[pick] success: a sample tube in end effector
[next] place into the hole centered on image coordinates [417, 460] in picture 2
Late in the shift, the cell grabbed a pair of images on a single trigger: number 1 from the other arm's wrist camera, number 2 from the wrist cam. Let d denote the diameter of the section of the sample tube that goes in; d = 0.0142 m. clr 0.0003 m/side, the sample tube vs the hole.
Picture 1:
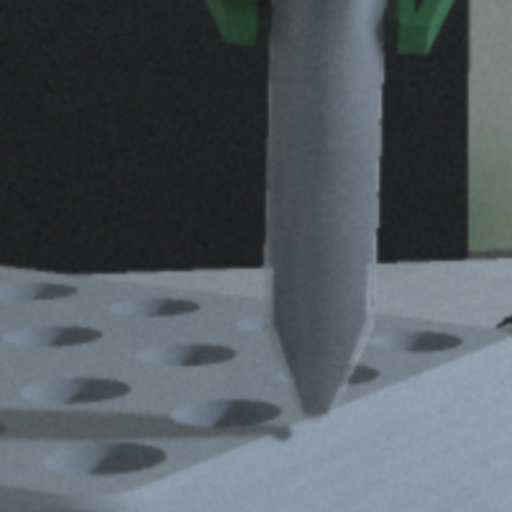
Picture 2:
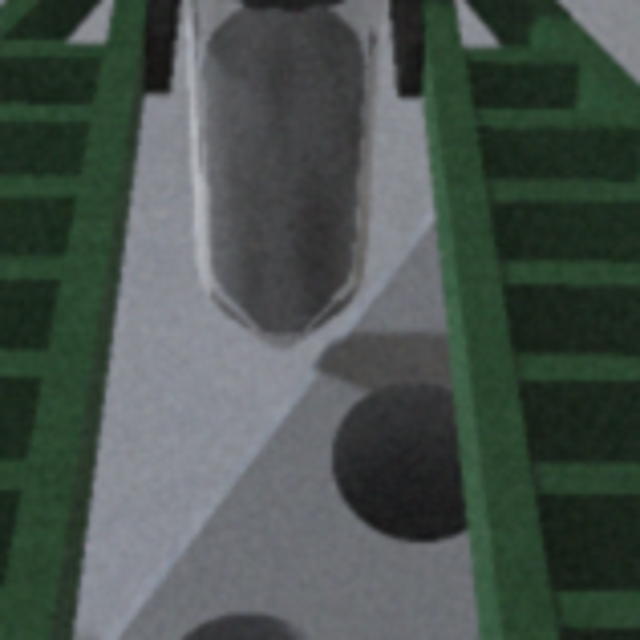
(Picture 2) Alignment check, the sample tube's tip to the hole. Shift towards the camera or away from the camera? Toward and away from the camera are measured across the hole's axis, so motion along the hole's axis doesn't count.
Towards

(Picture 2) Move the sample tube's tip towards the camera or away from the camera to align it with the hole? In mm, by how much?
Towards, 9.1 mm

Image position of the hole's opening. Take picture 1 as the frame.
(226, 412)

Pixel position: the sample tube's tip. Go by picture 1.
(316, 418)

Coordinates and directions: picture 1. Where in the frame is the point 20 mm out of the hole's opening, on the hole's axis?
(224, 270)

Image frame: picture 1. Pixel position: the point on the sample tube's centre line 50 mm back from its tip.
(327, 45)

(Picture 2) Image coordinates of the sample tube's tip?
(280, 333)

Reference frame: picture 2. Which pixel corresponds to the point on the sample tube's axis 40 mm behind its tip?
(284, 65)

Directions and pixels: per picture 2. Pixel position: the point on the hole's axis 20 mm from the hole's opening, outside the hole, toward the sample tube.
(439, 346)

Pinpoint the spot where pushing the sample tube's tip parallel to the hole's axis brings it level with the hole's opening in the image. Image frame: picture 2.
(280, 343)

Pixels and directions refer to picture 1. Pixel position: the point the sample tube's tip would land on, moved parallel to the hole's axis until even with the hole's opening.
(316, 431)
